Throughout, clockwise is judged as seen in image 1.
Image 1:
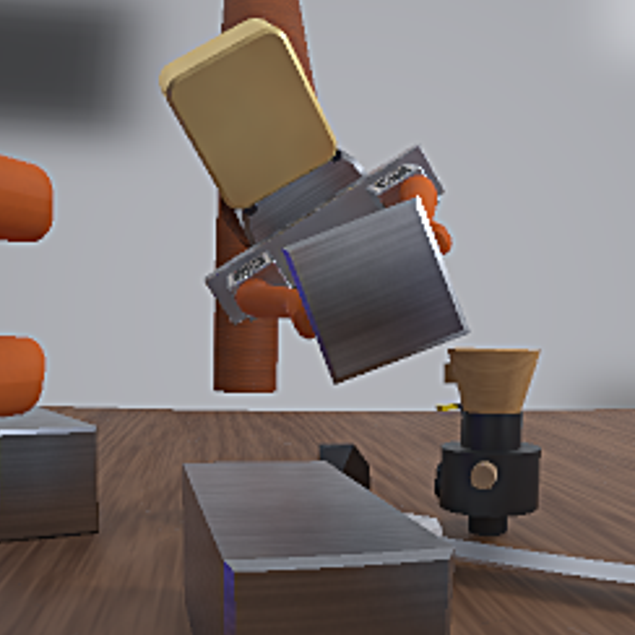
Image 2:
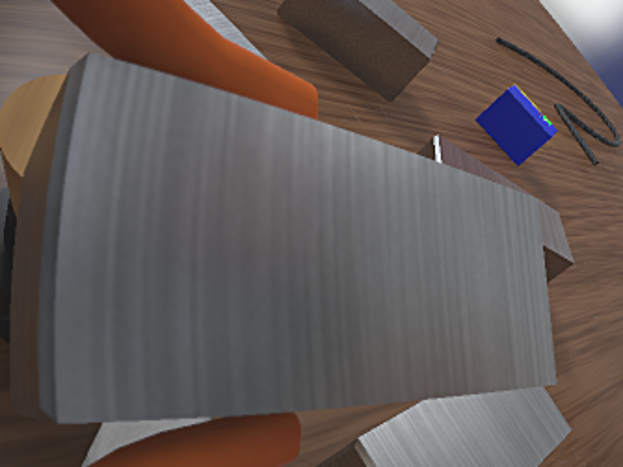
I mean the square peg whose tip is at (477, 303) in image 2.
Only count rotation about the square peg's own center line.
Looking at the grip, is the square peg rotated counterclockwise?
no
